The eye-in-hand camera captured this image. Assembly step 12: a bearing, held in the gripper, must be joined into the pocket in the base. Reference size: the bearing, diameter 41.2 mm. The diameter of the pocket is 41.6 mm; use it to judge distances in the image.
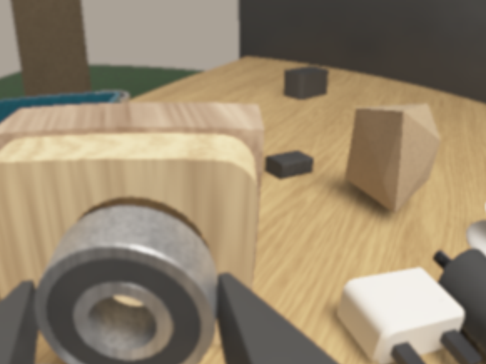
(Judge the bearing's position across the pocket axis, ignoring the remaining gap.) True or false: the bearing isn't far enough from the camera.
True
